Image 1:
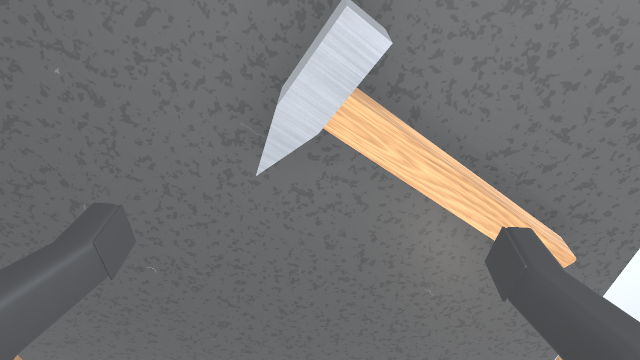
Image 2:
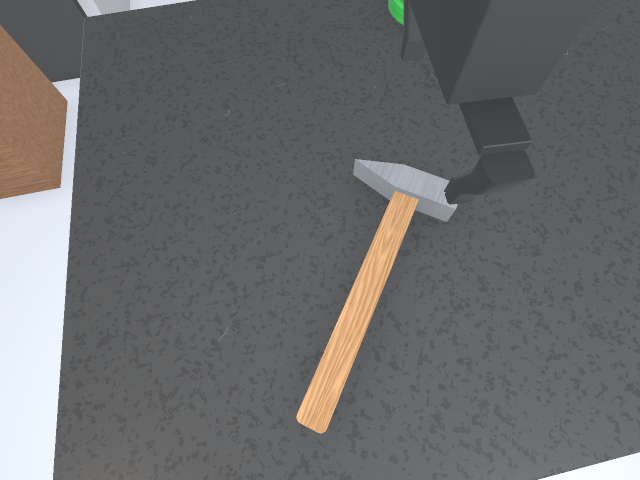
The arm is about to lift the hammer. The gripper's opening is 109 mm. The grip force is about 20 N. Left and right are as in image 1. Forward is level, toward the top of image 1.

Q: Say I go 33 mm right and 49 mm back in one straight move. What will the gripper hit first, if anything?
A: Nothing
